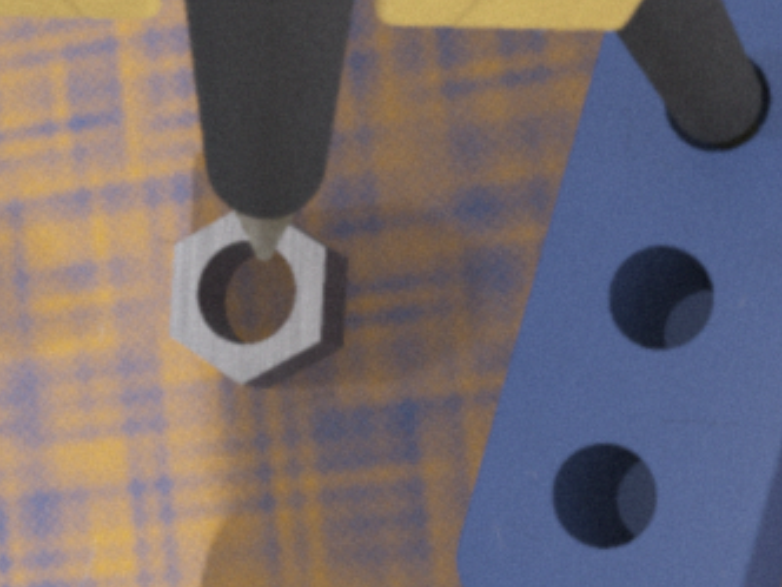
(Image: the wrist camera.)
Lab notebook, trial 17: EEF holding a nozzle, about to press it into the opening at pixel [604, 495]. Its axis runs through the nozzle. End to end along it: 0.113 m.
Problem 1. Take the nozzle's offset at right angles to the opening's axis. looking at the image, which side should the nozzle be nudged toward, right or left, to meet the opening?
right
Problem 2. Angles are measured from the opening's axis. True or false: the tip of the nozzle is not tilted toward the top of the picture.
True
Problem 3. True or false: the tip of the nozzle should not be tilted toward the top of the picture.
False
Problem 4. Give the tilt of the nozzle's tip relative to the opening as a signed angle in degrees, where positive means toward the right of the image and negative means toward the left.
-19°
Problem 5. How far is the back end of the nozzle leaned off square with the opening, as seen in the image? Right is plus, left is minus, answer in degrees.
19°
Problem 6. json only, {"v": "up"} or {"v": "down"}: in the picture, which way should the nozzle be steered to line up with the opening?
{"v": "down"}
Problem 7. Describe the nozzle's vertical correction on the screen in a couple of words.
Move it down
